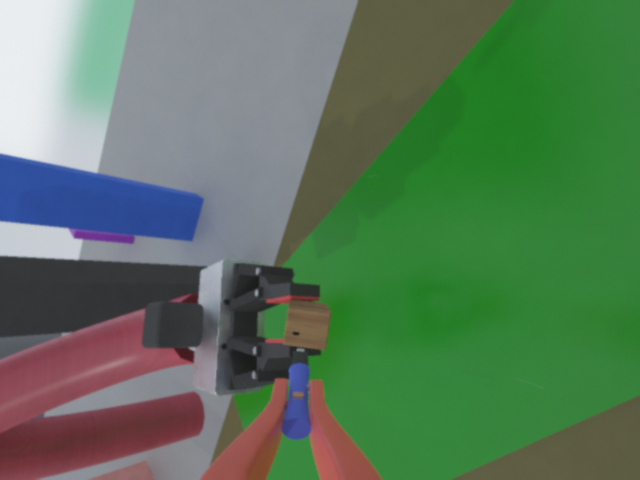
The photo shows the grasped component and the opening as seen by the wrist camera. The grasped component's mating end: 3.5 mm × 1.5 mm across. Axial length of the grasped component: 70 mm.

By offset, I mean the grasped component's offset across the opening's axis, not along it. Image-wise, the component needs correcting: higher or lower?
Higher
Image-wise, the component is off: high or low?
Low
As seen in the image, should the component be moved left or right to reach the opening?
Left
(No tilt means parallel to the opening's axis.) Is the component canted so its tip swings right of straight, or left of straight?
Right
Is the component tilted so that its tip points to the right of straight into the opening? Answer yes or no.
yes
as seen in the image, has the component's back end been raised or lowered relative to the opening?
it's been lowered.
